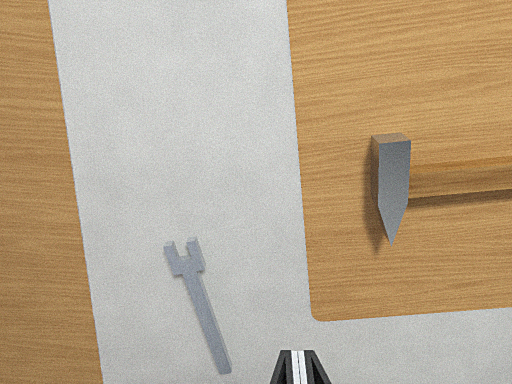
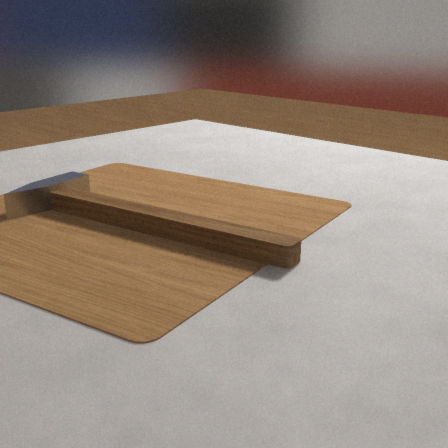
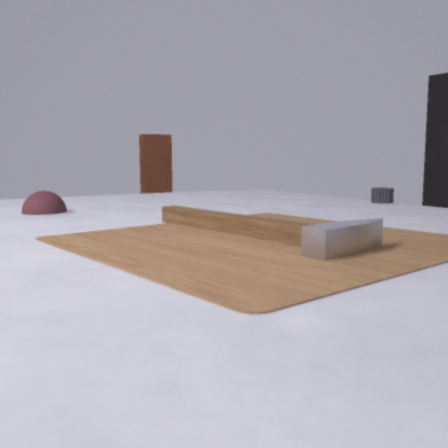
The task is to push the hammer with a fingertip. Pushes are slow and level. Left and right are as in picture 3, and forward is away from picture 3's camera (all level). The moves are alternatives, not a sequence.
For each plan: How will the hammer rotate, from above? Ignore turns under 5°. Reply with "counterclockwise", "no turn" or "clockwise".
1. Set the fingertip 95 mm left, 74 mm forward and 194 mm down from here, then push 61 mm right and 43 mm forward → clockwise
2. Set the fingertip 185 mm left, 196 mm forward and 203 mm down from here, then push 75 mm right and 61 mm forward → clockwise
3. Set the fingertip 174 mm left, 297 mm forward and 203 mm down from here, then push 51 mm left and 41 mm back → counterclockwise
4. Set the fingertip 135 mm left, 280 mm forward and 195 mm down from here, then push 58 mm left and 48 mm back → counterclockwise
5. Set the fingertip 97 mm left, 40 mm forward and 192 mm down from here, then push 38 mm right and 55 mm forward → no turn
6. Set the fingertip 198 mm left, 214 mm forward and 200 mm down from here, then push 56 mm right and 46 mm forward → clockwise
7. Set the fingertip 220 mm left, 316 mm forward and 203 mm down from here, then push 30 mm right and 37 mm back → no turn
